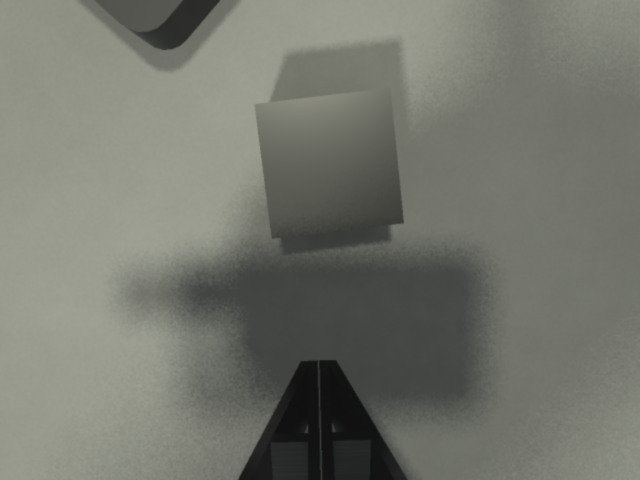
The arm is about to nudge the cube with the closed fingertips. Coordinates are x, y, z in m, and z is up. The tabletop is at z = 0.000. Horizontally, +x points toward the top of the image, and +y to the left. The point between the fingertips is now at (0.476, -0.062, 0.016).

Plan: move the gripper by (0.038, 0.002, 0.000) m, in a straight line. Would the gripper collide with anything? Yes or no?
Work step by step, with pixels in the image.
Path of the gripper's tip: (319, 386) to (309, 207)
Height above the table: 0.016 m to 0.016 m
After 0.028 m, a finger hits the cube at (293, 229).
Answer: Yes

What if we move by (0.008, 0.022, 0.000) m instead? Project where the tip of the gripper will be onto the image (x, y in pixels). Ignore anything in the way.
(214, 349)
